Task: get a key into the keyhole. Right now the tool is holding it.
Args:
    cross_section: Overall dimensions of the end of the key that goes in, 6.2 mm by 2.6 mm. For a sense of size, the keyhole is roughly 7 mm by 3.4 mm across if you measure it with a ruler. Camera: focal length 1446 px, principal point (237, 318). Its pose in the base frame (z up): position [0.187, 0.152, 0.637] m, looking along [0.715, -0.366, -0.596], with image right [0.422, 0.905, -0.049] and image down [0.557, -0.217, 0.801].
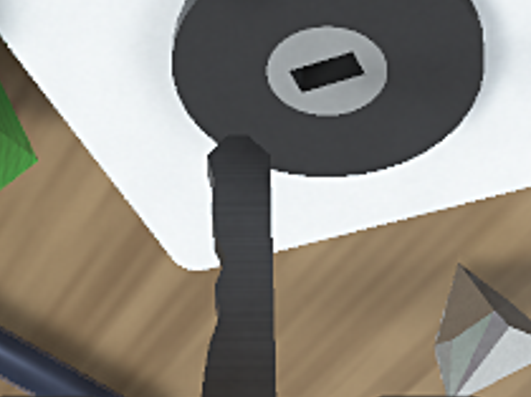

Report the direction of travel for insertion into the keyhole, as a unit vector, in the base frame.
[0.00, 0.00, -1.00]
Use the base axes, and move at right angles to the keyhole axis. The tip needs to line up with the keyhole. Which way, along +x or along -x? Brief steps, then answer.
Move right ≈ 8.5 mm, along [0.43, 0.90, 0.00]
Move farther from the camera ≈ 0.5 mm, along [0.90, -0.43, 0.00]
x: 8.5 × 0.43 + 0.5 × 0.9 = 4.1 mm
=> +x
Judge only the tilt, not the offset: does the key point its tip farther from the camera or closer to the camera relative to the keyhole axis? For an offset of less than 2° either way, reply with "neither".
farther
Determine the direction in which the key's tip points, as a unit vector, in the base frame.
[0.09, -0.10, -0.99]
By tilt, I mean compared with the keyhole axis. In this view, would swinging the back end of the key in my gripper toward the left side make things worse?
No
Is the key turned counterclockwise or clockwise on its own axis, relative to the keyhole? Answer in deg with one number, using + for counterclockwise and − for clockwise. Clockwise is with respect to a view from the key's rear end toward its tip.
-25
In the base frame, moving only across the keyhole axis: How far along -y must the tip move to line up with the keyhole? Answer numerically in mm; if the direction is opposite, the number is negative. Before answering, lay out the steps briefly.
Move right ≈ 8.5 mm, along [0.43, 0.90, 0.00]
Move farther from the camera ≈ 0.5 mm, along [0.90, -0.43, 0.00]
y: 8.5 × 0.9 + 0.5 × -0.43 = 7.4 mm
=> -7.4
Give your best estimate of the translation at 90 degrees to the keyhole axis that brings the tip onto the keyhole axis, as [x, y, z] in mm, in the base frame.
[4.1, 7.5, 0.0]
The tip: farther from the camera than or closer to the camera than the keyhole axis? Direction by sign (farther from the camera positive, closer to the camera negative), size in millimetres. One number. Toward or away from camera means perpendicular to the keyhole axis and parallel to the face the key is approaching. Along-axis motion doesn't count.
-0.5
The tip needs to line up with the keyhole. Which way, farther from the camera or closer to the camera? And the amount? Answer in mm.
farther, 0.5 mm
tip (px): (237, 145)
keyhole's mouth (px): (326, 72)
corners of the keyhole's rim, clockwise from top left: (288, 70), (353, 51), (365, 73), (301, 92)
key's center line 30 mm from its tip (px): (237, 378)
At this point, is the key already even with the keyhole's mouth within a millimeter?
no
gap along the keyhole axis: 11.1 mm
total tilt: 8°
